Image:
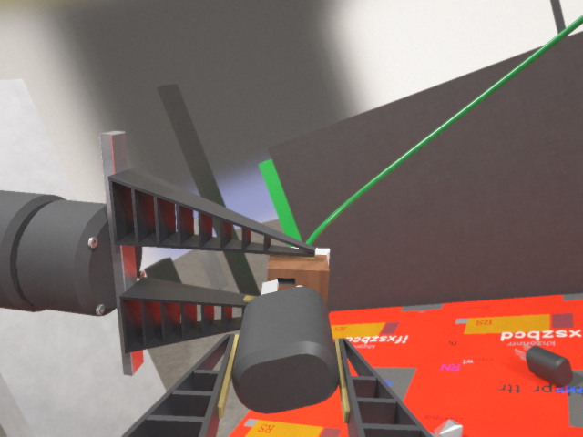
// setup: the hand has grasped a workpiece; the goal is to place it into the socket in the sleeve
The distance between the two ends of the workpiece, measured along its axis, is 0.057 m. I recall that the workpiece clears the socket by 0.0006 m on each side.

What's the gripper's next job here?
Twist the workpiece 16 degrees clockwise, as seen from its back end. Shift the workpiece 4.8 mm right and 4.5 mm away from the camera. Then guide it straight in.
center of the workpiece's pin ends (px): (286, 292)
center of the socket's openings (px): (297, 295)
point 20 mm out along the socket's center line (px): (297, 319)
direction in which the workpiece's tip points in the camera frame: [-0.01, -0.30, 0.95]
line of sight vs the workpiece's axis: 27 degrees
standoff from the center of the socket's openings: 6.8 mm
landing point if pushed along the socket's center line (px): (286, 285)
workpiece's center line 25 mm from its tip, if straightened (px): (284, 325)
